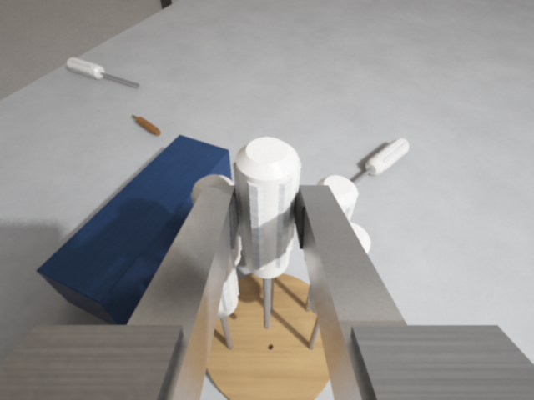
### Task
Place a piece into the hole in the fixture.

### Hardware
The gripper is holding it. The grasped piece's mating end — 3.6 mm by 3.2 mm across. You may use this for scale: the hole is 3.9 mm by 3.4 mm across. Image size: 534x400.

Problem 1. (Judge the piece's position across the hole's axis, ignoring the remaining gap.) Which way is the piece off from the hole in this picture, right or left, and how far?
Left, 2 mm

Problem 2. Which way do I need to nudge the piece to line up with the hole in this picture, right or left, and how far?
Right, 2 mm

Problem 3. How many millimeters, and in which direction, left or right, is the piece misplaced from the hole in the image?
2 mm, left
